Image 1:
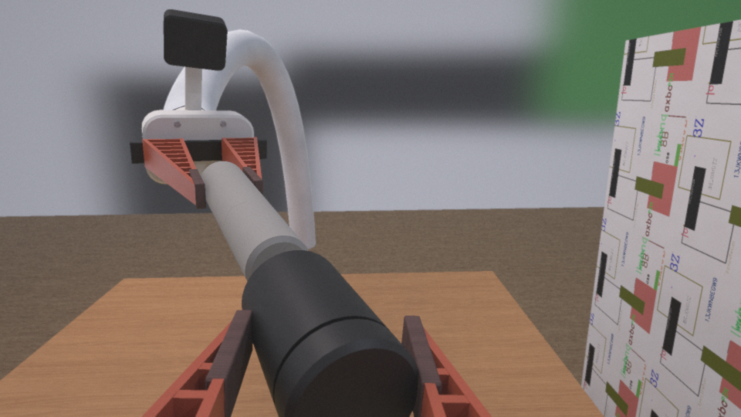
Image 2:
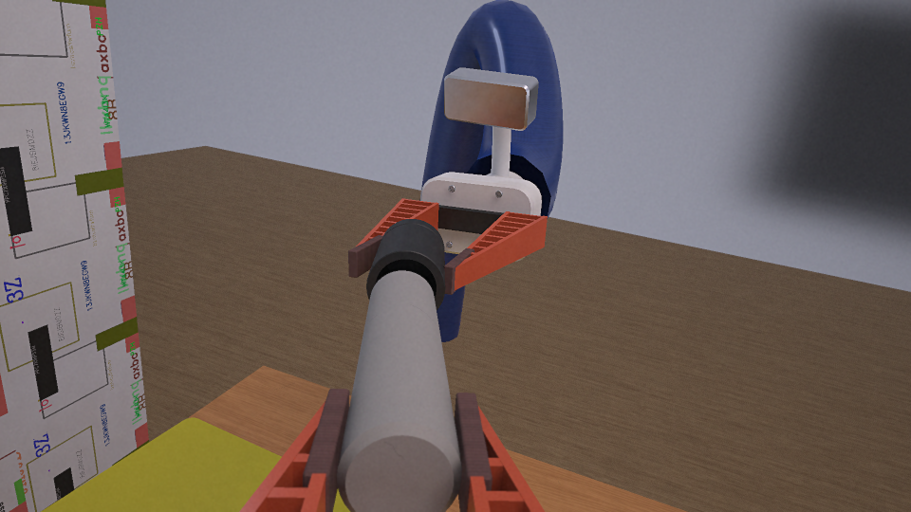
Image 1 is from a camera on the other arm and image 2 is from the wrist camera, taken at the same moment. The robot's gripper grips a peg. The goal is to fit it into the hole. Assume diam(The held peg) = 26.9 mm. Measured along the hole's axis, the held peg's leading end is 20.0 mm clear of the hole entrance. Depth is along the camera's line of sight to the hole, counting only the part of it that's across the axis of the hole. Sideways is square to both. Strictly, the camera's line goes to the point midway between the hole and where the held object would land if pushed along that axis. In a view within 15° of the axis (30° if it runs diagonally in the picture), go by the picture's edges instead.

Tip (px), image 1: [280, 268]
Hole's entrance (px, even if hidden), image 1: [292, 296]
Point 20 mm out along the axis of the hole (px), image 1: [279, 274]
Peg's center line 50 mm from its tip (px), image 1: [249, 223]
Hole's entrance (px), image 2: [405, 288]
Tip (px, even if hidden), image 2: [402, 299]
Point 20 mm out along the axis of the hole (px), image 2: [402, 305]
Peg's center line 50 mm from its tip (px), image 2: [401, 347]
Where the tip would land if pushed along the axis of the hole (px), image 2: [405, 283]
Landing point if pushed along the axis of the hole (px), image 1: [293, 290]
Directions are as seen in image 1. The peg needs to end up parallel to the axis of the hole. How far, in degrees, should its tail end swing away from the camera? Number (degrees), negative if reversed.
5
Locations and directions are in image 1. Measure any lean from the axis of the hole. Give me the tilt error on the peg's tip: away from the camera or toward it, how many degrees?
Away from the camera, 5°
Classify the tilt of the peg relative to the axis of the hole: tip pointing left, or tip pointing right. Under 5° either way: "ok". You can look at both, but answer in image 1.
ok
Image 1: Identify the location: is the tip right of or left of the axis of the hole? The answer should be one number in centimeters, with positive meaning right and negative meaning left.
0.14
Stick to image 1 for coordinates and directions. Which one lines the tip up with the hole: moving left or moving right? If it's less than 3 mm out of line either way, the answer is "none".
none
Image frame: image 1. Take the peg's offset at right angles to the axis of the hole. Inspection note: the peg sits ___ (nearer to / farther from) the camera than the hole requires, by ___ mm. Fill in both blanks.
Nearer to, 2.0 mm
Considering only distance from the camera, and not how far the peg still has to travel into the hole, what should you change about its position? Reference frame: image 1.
Move it farther from the camera
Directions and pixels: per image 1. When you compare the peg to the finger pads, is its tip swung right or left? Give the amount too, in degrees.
Right, 1°
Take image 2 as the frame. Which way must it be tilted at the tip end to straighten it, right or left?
right
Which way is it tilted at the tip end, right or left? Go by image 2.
left
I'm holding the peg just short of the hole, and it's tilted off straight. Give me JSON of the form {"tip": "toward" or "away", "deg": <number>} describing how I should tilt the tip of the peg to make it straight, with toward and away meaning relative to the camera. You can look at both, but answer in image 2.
{"tip": "toward", "deg": 4}
